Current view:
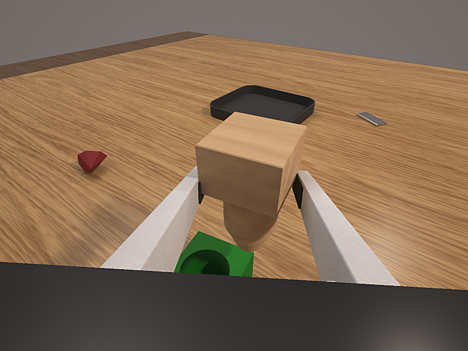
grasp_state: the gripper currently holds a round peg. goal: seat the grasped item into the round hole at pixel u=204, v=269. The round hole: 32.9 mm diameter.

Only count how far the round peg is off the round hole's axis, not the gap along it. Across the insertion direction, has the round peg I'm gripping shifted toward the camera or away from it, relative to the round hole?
It has shifted away from the camera.

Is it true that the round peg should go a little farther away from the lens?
No

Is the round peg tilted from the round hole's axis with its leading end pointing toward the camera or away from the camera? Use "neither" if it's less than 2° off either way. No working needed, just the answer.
neither

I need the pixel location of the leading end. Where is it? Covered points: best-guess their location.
[249, 240]

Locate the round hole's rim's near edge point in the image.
[203, 293]

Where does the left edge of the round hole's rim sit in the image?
[179, 271]

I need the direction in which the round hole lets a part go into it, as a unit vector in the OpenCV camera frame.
[-0.01, 0.80, 0.60]

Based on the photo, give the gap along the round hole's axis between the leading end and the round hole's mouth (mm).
21.4

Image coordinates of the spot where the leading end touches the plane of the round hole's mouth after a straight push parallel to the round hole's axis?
[248, 261]
